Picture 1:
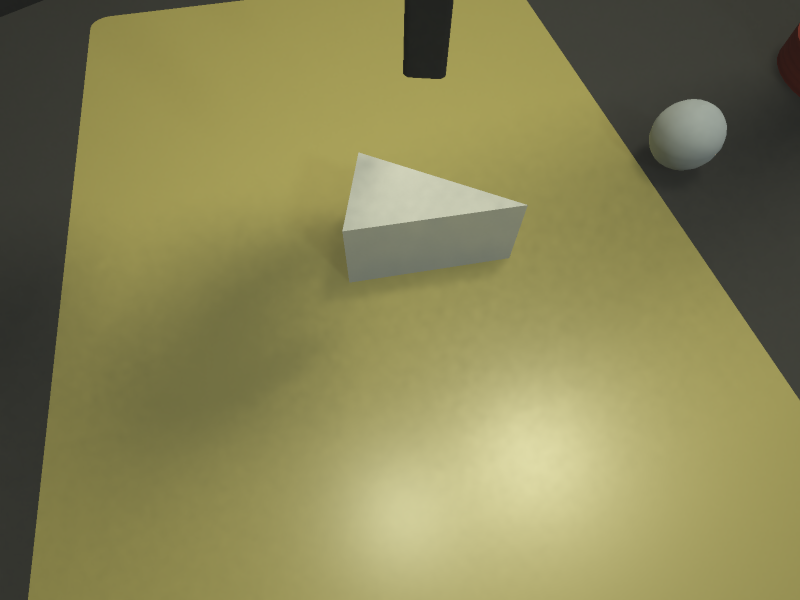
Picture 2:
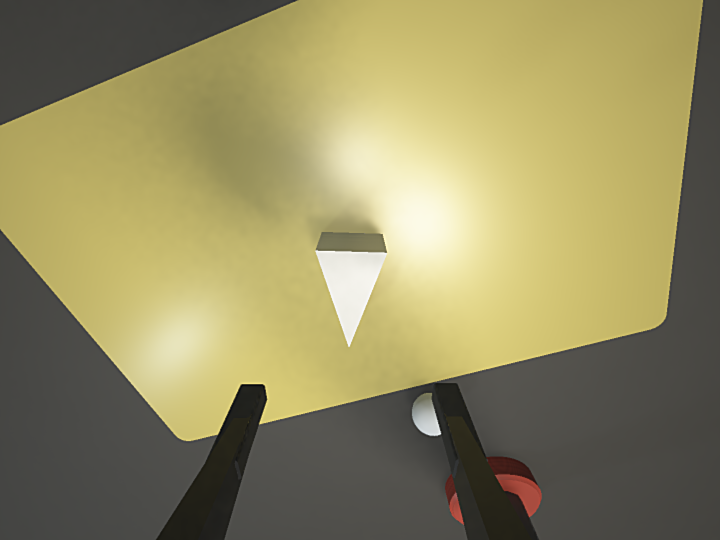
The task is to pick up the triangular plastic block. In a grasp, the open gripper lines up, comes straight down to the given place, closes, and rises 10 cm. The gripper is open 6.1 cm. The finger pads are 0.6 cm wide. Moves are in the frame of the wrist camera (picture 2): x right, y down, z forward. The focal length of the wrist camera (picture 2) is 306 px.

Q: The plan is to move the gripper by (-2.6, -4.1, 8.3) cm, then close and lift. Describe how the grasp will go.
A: A finger hits the triangular plastic block on the way in.
